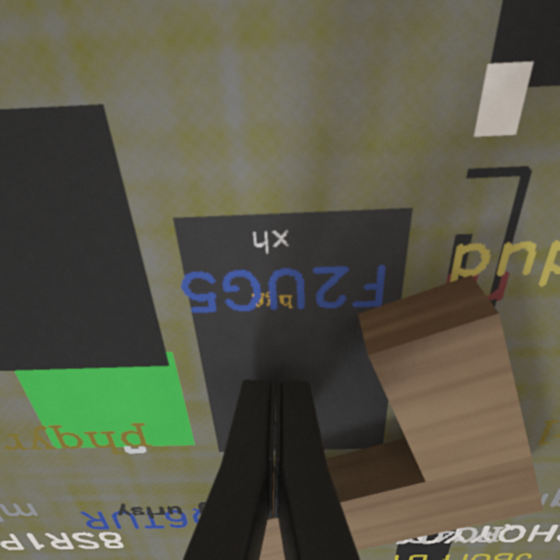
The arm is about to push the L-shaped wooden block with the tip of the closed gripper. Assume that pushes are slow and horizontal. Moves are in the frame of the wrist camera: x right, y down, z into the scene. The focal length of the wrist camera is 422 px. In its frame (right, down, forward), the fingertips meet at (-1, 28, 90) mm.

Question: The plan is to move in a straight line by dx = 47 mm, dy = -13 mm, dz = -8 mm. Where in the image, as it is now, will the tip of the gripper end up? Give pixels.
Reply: (514, 359)

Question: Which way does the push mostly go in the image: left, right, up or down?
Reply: right

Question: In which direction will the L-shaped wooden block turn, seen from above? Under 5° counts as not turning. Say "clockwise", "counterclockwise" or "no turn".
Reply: clockwise
